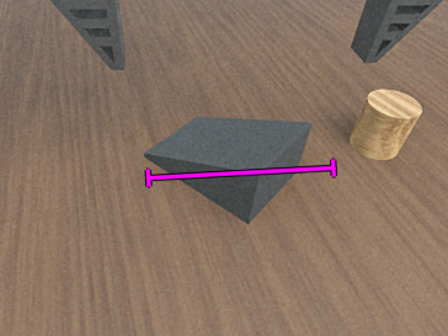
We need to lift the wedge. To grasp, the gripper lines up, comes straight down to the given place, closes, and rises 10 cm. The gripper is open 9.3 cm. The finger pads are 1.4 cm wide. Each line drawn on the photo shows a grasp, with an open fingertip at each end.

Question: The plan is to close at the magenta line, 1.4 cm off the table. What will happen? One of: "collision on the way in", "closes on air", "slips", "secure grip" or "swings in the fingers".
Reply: slips
